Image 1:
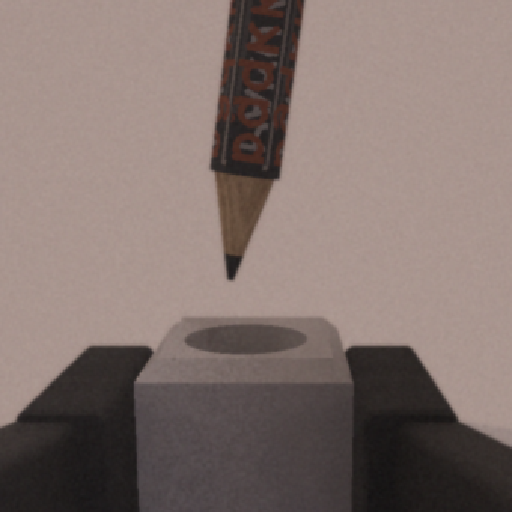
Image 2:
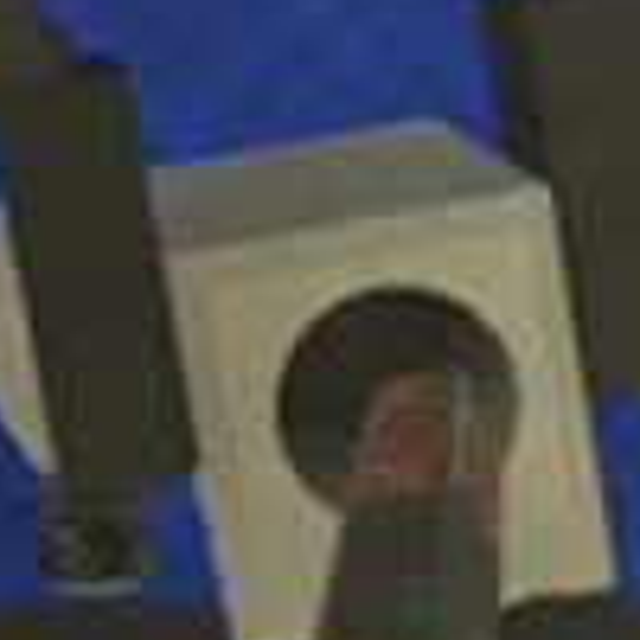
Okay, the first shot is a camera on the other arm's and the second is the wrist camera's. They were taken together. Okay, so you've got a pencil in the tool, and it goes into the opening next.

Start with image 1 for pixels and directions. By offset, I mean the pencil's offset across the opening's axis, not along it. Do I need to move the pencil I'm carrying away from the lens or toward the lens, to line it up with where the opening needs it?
I need to move it away from the lens.
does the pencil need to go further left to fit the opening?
no
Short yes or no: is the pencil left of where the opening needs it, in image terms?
Yes
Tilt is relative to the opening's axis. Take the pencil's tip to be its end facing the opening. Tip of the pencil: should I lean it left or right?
Right.
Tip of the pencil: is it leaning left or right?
Left.
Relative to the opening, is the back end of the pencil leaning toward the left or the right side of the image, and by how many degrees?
Toward the right side, 8.3 degrees
